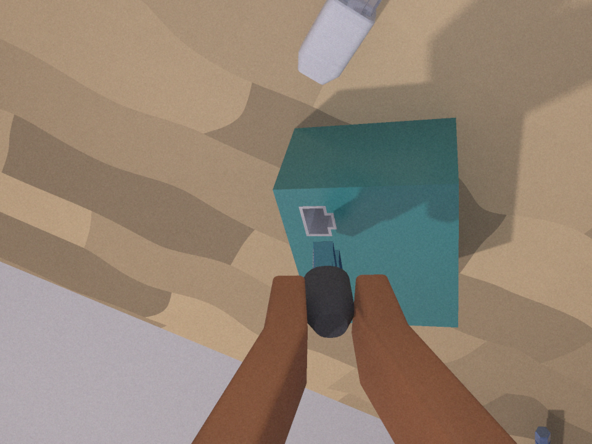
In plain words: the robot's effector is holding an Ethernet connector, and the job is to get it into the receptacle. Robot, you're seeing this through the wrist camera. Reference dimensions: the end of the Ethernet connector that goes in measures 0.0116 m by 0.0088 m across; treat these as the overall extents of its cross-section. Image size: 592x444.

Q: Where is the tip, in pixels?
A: (322, 255)
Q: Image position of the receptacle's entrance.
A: (315, 221)
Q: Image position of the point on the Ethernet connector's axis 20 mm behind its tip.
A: (327, 293)
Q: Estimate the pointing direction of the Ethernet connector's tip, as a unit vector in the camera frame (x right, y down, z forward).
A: [-0.03, -0.51, 0.86]
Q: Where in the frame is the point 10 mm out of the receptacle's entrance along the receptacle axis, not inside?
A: (310, 242)
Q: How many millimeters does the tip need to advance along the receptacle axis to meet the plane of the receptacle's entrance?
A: 11 mm
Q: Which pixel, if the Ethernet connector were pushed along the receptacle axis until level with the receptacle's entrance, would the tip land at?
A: (327, 232)
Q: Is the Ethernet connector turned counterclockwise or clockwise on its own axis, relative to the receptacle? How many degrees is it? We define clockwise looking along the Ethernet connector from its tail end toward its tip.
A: 11° clockwise
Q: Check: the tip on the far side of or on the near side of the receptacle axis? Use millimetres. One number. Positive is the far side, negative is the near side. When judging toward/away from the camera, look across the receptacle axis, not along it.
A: +4
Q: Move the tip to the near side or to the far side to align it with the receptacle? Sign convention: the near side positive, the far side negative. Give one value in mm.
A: +4
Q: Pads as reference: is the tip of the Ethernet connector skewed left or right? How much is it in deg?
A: 0°
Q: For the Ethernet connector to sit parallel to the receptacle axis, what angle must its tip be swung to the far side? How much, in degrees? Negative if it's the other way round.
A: -15
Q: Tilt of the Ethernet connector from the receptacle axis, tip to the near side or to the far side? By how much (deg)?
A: 15° to the far side
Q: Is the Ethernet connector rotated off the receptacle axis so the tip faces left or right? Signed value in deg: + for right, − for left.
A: -11
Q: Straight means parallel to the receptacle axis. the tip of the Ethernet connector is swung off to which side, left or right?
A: left
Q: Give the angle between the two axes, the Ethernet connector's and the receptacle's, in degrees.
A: 18
